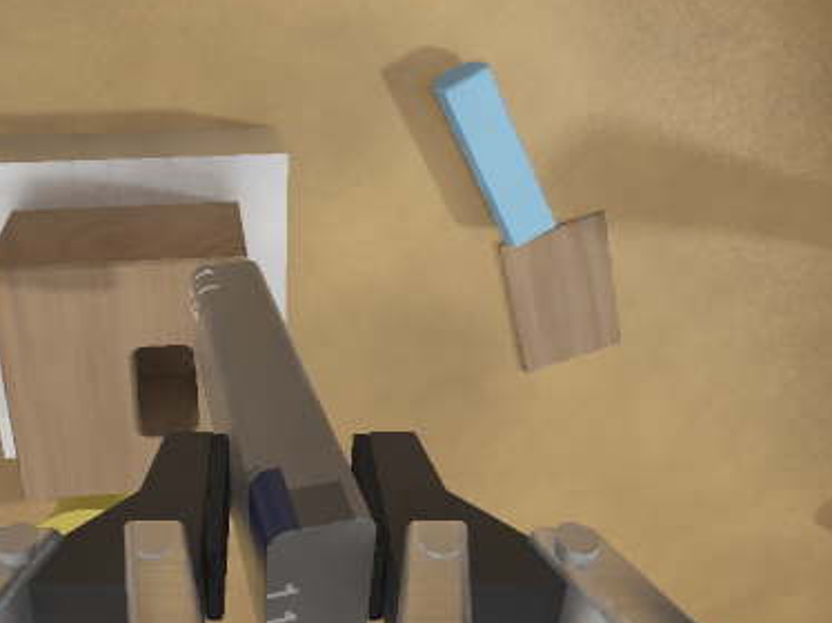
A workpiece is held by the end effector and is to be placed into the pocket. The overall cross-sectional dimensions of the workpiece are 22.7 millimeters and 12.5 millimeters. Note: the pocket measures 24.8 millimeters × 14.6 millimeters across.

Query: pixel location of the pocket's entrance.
[164, 392]

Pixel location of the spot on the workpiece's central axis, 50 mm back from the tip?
[300, 538]

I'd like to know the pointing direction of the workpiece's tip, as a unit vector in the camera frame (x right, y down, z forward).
[-0.23, -0.44, 0.87]

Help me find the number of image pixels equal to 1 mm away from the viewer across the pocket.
3.7

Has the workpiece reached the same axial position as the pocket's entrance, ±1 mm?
no

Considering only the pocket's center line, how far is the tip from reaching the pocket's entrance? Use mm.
21.7 mm

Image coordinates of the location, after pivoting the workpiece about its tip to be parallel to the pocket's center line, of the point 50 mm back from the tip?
[249, 536]

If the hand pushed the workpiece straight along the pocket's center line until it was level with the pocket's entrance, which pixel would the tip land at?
[221, 261]

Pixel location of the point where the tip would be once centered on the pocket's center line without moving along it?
[162, 460]

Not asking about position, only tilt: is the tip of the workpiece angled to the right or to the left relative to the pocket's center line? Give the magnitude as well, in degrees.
left, 7 deg

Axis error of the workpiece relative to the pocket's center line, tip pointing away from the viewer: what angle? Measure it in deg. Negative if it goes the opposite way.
-2

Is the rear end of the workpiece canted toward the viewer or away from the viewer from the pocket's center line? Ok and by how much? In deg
away, 2 deg

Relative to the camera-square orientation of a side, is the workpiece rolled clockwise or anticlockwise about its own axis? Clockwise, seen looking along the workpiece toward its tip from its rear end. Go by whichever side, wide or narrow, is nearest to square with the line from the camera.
clockwise

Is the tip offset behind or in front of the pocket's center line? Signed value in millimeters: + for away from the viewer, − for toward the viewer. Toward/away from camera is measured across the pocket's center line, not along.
-32.4

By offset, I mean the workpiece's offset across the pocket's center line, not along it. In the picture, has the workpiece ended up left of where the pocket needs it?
No

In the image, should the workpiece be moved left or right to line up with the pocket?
Left
